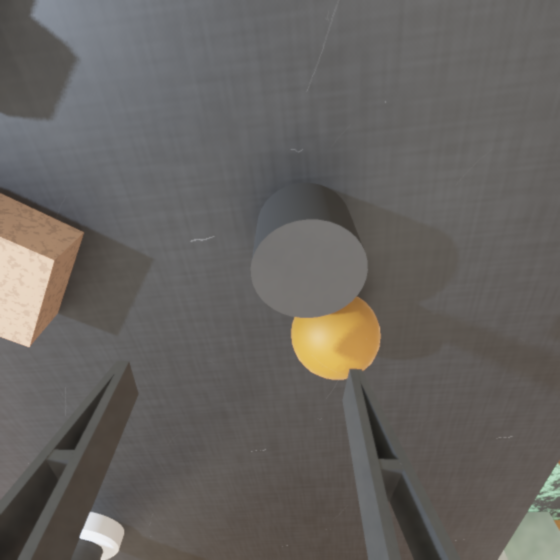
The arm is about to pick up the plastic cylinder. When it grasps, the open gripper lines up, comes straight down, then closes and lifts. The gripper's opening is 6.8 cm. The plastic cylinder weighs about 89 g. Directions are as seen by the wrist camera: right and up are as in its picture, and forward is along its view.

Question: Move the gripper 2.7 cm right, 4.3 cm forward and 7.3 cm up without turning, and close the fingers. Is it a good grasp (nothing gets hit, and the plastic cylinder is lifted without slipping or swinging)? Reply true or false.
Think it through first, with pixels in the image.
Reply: Open fingertips: [235, 187] and [388, 193]
Their height above the table: 2.7 cm
Way in: clear.
The fingers overlap it by 1.9 cm from their tips.
They meet a corner or a slope.
That's too steep for friction to hold.
Answer: false
